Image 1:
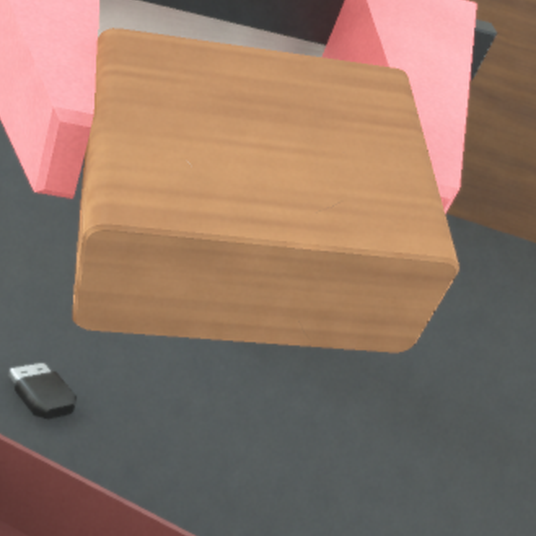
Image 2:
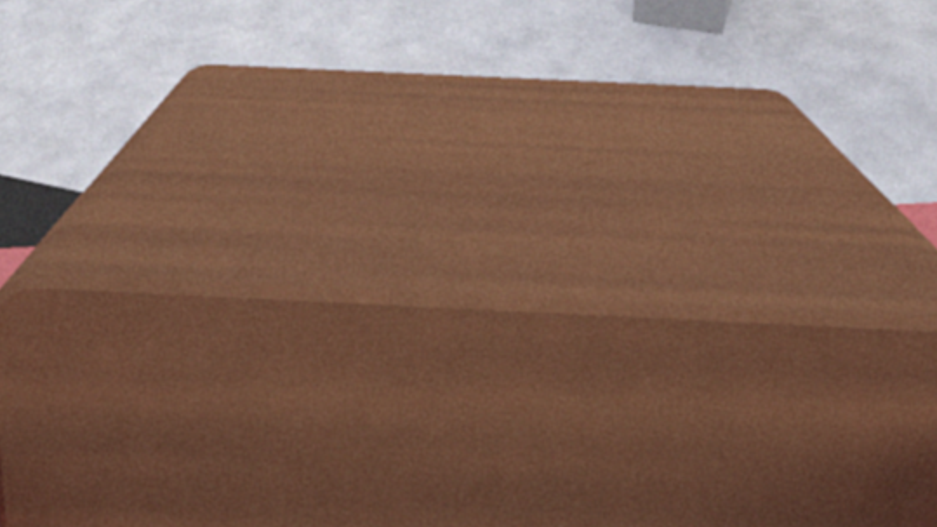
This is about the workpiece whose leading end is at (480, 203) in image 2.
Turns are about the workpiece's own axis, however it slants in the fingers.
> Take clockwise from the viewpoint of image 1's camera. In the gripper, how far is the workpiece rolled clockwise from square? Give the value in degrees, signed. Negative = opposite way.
-6
